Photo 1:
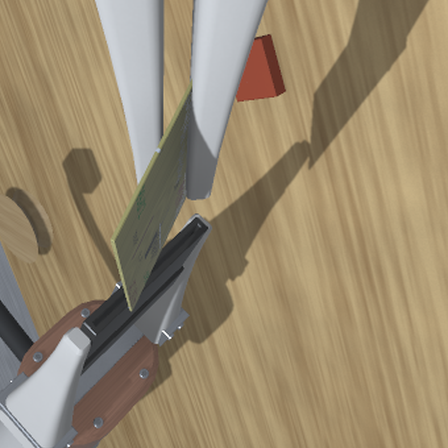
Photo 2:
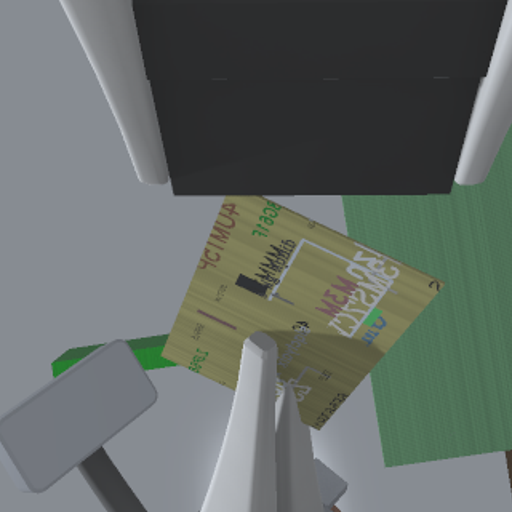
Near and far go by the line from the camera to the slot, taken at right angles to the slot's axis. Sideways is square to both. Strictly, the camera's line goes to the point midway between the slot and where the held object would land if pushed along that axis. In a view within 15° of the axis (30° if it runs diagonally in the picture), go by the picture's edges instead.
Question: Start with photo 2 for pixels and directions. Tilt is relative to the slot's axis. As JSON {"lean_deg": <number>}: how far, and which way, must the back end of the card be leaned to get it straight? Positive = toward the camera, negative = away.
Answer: {"lean_deg": -4}
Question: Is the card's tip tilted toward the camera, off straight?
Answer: No.
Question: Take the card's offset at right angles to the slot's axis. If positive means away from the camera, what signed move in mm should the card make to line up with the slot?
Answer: +2.6 mm
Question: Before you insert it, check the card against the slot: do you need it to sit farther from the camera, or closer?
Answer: Farther
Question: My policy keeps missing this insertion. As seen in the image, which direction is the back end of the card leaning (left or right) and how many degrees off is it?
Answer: Left, 18 degrees
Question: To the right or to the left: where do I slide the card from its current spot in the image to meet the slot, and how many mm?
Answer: To the left, 6.4 mm
